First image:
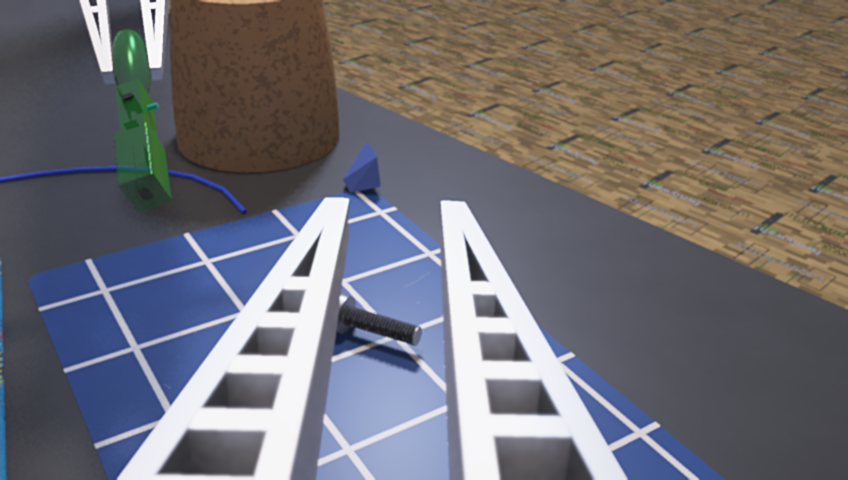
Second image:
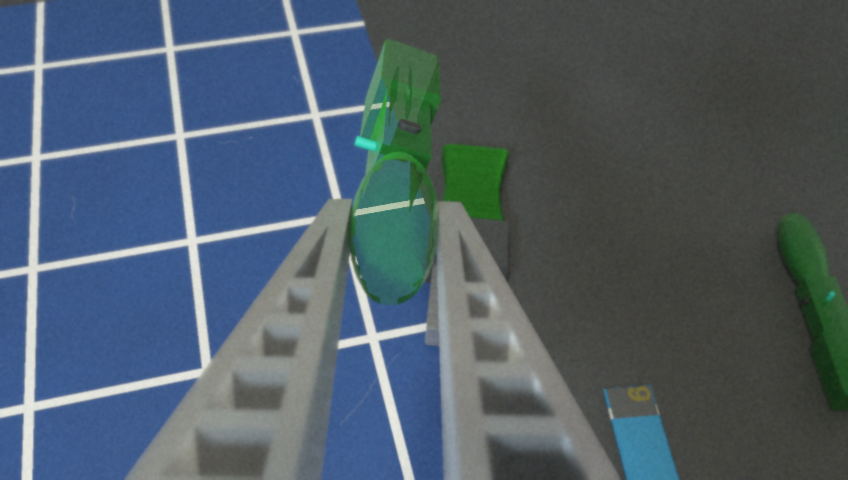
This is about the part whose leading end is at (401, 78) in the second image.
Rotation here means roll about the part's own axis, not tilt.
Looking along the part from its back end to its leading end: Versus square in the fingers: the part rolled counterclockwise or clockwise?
Clockwise

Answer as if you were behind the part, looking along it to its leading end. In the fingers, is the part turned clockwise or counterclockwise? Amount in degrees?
18° clockwise

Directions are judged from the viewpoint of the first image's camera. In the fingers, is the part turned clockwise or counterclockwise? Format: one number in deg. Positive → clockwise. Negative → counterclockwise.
-18

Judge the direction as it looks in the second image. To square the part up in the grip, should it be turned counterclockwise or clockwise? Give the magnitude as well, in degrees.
18° counterclockwise
